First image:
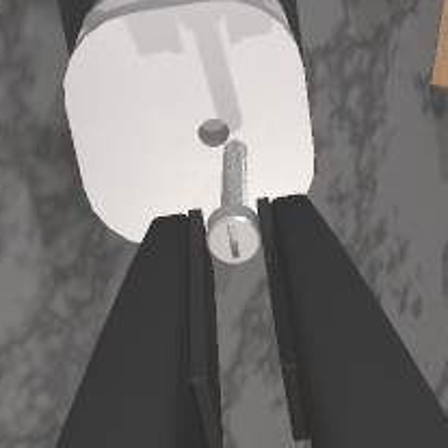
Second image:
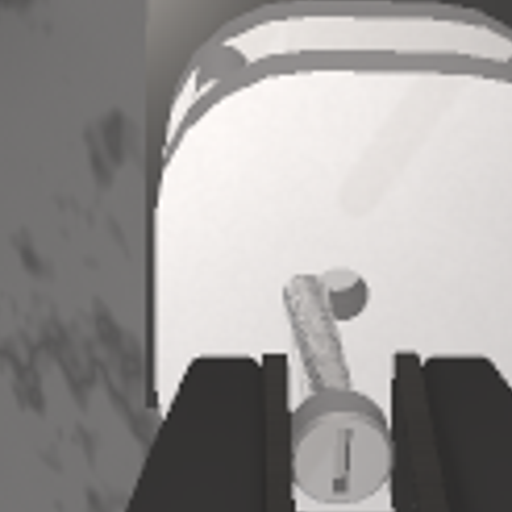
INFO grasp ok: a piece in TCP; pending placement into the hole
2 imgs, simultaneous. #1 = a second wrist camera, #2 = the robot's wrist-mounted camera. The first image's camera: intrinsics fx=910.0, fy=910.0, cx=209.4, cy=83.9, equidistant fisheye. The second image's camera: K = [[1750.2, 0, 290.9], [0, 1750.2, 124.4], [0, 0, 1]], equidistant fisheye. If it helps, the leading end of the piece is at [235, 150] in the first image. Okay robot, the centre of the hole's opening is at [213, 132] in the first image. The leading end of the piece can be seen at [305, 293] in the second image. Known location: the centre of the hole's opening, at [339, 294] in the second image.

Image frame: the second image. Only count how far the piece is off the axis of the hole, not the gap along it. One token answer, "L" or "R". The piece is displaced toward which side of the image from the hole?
L
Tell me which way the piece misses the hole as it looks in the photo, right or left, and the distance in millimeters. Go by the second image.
Left, 2.9 millimeters
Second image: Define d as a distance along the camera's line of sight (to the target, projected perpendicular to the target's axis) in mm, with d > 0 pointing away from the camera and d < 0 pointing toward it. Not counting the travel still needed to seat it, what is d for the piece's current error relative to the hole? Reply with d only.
-2.2
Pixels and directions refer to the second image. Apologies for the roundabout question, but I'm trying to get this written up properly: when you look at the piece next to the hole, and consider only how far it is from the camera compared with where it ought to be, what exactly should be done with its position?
Move it farther from the camera
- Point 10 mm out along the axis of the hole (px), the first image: [215, 157]
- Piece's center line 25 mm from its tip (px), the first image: [234, 225]
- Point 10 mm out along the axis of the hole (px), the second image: [345, 343]
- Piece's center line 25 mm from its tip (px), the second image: [335, 432]
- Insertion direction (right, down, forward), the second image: [-0.02, -0.32, 0.95]
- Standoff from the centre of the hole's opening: 0.0041 m
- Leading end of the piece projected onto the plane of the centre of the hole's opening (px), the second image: [303, 274]
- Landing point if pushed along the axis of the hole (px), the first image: [234, 140]
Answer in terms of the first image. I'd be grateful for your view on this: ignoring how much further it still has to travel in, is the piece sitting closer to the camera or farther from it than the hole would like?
farther
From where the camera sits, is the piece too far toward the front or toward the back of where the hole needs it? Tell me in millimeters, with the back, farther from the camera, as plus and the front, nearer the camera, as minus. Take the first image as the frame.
+1.7 mm
